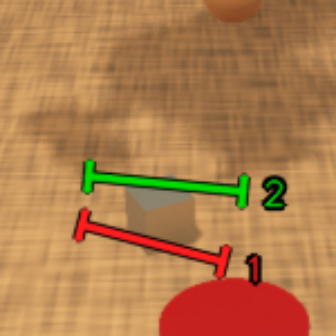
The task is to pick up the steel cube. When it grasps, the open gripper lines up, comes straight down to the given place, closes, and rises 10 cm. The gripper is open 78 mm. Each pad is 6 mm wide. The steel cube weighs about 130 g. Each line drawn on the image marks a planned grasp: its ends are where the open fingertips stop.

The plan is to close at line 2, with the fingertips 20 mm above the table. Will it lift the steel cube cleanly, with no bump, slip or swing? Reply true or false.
false
